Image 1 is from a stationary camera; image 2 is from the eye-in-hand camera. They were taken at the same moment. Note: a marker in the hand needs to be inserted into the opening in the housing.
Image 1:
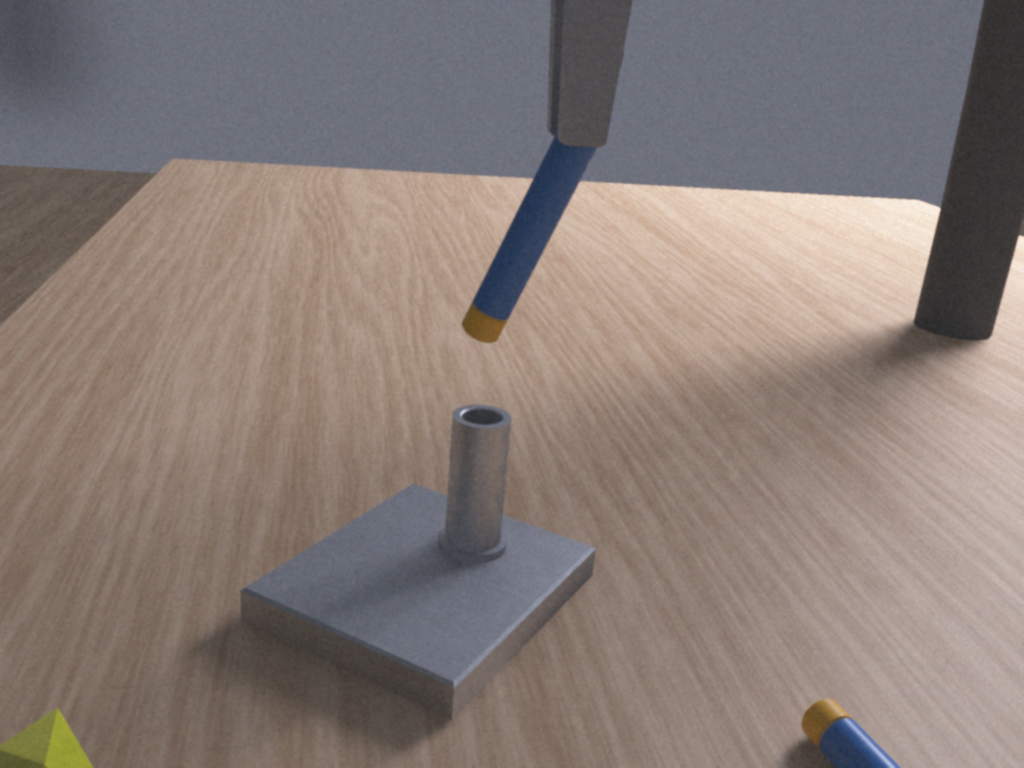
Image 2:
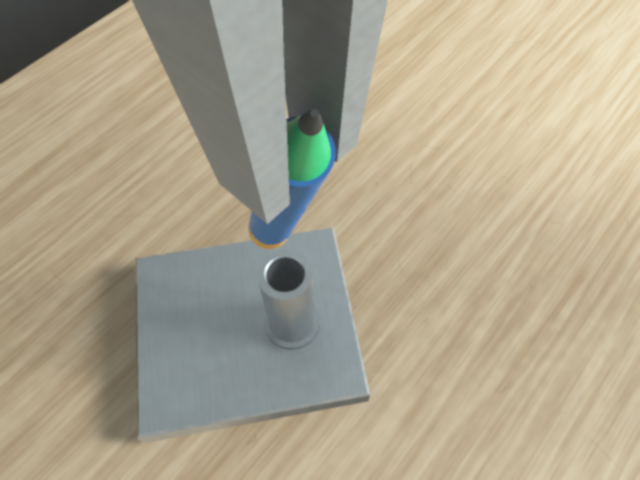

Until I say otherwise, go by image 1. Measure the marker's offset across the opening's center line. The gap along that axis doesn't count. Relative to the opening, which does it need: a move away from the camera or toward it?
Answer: away
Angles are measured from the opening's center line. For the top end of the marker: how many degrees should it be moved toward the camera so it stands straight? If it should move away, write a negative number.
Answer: -5°
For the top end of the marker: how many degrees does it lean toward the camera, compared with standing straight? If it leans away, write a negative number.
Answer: +5°
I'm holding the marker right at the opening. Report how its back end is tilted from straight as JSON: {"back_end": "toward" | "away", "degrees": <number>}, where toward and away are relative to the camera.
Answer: {"back_end": "toward", "degrees": 5}
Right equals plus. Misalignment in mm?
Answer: -3 mm
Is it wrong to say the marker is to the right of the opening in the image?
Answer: Yes
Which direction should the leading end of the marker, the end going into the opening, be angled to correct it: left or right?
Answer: right
